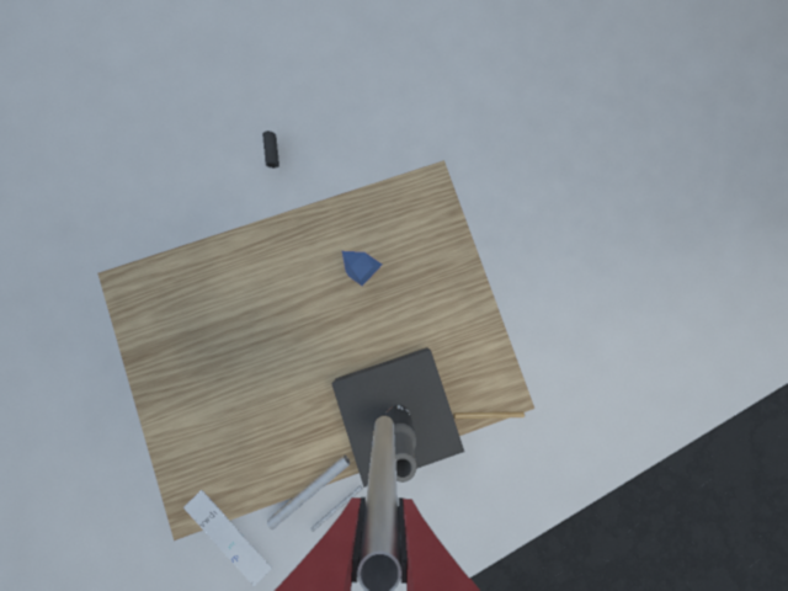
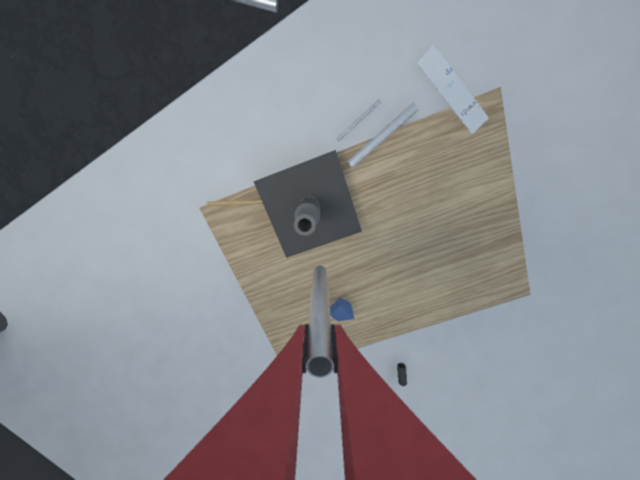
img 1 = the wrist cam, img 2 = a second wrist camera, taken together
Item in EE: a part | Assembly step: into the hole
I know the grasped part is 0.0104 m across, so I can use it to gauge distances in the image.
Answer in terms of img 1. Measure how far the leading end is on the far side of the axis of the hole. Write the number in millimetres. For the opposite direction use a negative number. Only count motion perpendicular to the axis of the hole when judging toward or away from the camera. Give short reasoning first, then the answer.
Img 1: leading end at (384, 425), hole at (402, 468)
Img 2: leading end at (320, 272), hole at (304, 225)
Let g be the gap along the axis, d the offset away from img 1's camera, and s the offset to the right in img 1
s ≈ -9.5 mm
In img 1 it looks -20.5 mm out along the axis: 0.45 g + 0.89 d + 0.05 s = -20.5
In img 2 it looks 30.4 mm out along the axis: 0.24 g - 0.92 d + 0.32 s = 30.4
Solving: g = 18.1 mm, d = -31.6 mm
=> -31.6
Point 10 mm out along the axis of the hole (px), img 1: (403, 477)
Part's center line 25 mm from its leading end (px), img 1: (383, 447)
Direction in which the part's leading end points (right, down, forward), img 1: [-0.02, 0.05, 1.00]
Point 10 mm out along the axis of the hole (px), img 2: (303, 228)
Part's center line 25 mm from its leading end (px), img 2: (320, 287)
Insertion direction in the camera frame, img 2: [0.00, -0.29, 0.96]
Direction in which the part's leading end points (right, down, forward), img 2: [0.00, -0.27, 0.96]
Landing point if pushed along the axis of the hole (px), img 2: (320, 262)
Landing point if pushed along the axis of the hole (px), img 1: (384, 414)
